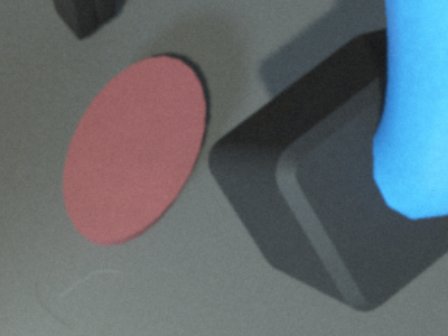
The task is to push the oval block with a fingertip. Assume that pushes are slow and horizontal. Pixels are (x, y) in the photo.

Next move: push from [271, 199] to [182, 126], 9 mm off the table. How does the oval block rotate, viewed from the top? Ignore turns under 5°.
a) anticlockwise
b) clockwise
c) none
a
